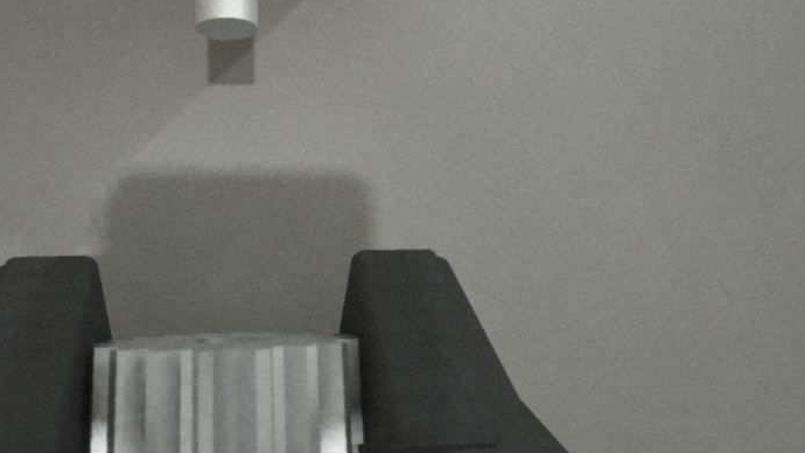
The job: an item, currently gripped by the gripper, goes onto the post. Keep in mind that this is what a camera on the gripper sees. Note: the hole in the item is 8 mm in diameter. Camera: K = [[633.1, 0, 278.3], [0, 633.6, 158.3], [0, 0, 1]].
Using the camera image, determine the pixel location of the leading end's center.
(227, 339)
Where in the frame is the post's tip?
(226, 29)
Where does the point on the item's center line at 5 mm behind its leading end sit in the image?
(227, 394)
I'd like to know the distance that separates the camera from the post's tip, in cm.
6.7 cm
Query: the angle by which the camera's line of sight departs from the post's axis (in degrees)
69 deg
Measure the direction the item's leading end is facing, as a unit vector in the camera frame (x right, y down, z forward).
[-0.02, -0.98, 0.21]
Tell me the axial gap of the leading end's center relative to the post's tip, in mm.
31.2 mm
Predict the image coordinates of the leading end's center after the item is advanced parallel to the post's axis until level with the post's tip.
(225, 33)
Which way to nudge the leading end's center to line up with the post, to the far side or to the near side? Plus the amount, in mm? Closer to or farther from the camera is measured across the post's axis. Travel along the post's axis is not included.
near side, 1.3 mm
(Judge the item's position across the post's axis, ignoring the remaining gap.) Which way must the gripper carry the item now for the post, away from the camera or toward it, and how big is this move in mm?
Toward the camera, 1.3 mm.
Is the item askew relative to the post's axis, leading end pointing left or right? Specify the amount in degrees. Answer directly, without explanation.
0 deg
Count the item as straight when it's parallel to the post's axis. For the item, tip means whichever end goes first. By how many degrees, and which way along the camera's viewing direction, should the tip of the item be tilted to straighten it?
3° toward the camera
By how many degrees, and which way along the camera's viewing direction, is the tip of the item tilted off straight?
3° away from the camera
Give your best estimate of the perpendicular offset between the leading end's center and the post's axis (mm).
1.3 mm
